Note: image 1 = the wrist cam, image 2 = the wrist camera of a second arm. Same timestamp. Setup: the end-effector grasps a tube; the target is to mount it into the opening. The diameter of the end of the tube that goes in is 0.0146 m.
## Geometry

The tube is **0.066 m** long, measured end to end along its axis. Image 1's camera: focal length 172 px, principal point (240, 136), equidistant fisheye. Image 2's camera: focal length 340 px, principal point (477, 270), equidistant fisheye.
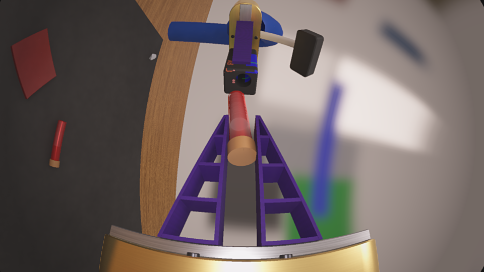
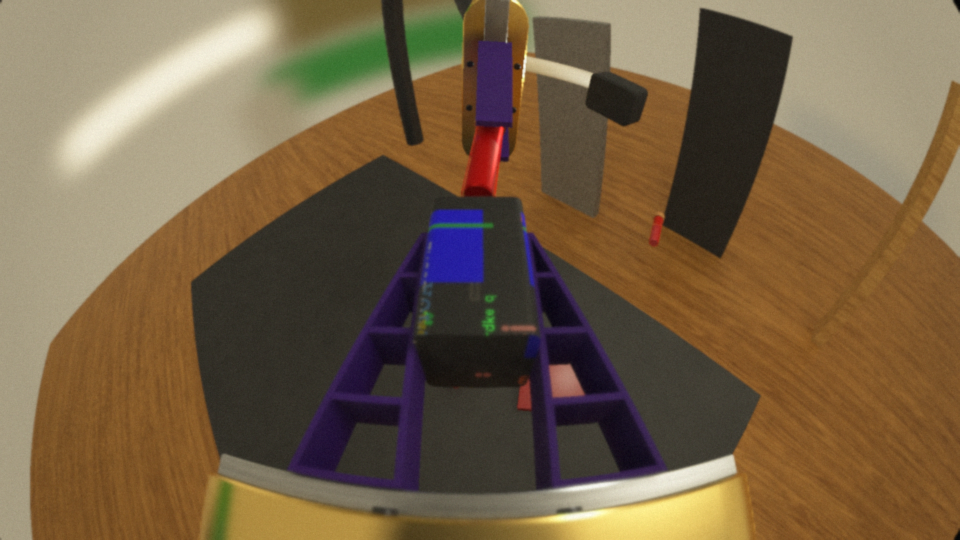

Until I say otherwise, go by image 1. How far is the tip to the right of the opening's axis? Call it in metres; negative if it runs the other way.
-0.0049
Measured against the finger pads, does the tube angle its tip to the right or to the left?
Left
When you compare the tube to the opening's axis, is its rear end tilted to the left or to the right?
Right
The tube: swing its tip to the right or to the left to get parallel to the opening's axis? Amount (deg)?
7 degrees right
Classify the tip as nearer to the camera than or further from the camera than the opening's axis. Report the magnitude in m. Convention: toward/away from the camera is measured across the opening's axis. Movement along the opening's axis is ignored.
0.0035 m further
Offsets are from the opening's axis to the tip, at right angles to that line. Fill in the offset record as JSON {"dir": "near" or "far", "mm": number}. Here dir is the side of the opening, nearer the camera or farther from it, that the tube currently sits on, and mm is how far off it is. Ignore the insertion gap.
{"dir": "far", "mm": 3.5}
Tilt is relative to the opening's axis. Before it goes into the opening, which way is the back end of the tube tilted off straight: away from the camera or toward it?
The back end is tilted 7° toward the camera.
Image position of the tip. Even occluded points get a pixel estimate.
(236, 97)
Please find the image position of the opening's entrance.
(243, 80)
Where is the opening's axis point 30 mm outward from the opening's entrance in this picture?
(241, 99)
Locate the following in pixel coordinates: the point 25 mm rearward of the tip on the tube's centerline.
(237, 114)
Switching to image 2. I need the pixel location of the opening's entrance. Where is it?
(486, 223)
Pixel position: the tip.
(477, 197)
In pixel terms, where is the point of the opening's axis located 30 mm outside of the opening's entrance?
(485, 178)
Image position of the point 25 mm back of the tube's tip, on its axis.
(483, 161)
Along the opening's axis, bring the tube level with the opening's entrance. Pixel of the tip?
(477, 234)
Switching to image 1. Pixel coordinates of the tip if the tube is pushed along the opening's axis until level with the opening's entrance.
(237, 83)
